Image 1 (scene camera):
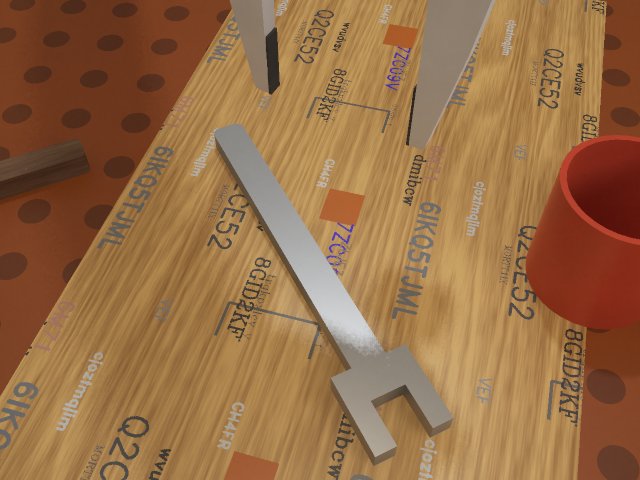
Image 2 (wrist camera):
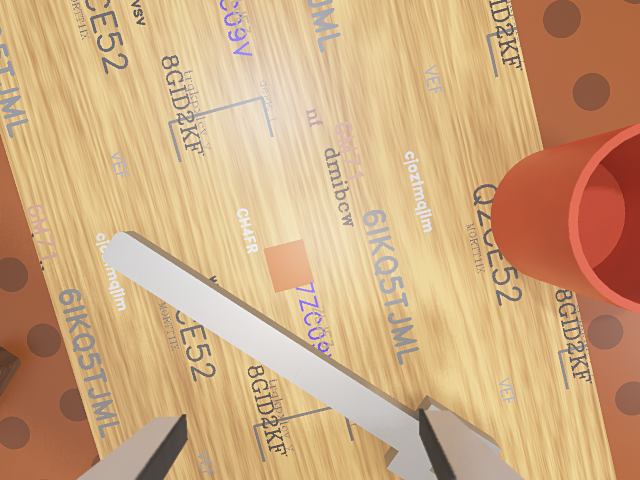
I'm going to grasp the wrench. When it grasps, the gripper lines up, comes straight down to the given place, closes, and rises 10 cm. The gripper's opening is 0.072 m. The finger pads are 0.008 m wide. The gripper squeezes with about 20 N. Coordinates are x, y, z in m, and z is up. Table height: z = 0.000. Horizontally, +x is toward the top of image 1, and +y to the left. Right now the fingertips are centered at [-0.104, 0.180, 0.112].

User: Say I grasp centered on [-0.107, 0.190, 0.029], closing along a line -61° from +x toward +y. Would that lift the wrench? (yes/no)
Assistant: no
